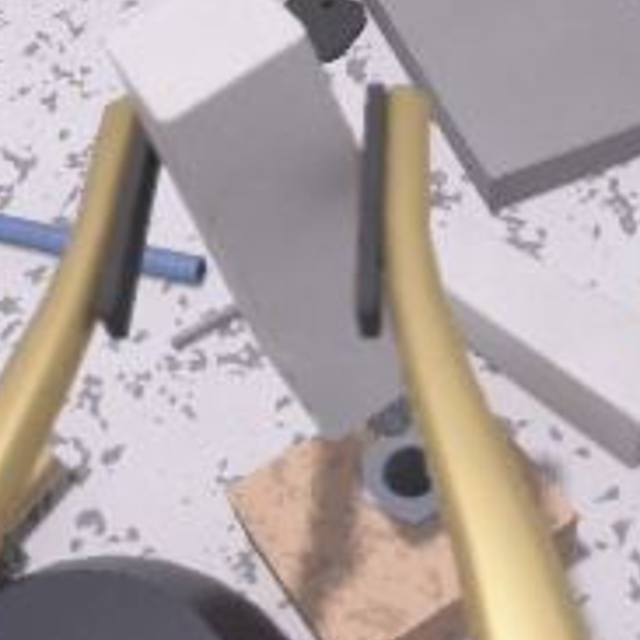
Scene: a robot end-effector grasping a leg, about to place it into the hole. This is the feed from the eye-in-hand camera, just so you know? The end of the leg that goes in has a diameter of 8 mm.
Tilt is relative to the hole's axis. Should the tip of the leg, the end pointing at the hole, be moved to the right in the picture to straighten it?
No

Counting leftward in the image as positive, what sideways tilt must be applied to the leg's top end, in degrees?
-9°

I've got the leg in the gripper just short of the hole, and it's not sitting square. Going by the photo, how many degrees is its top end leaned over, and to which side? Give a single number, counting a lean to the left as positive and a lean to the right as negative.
9°

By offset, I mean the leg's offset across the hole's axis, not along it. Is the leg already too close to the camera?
Yes

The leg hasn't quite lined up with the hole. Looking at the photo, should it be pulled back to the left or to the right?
It should be pulled back to the right.

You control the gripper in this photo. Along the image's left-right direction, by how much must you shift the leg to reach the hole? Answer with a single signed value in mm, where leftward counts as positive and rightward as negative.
-1.8 mm
